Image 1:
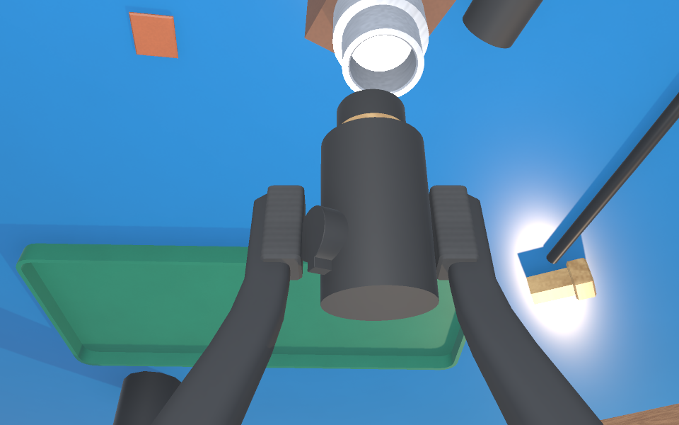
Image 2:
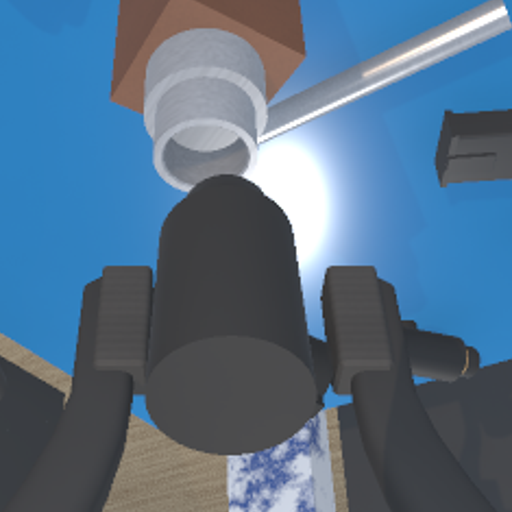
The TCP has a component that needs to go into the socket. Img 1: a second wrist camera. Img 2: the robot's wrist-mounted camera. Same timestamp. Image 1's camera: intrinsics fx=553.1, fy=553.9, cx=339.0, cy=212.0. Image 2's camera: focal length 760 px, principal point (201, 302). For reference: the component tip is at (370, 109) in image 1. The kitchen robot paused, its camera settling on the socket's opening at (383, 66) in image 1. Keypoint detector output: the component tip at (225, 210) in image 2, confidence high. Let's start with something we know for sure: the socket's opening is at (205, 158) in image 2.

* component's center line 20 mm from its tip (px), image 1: (374, 200)
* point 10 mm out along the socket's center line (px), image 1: (385, 94)
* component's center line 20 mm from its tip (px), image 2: (227, 292)
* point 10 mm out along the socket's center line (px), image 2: (205, 204)
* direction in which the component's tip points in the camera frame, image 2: [0.01, -0.63, 0.77]
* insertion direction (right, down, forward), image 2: [0.00, -0.82, 0.57]
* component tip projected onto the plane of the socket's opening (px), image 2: (224, 151)
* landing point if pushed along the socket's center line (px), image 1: (368, 73)

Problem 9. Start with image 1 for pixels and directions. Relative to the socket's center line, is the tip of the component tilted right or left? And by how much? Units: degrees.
1° right

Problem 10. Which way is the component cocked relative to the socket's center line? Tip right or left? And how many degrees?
1° right

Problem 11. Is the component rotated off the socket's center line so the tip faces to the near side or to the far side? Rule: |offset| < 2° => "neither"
near side

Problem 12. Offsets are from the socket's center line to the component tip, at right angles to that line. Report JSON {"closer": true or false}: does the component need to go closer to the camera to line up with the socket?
{"closer": true}

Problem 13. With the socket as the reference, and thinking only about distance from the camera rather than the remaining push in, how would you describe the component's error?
Further from the camera than the target

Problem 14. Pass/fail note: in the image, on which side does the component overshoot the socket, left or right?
Left
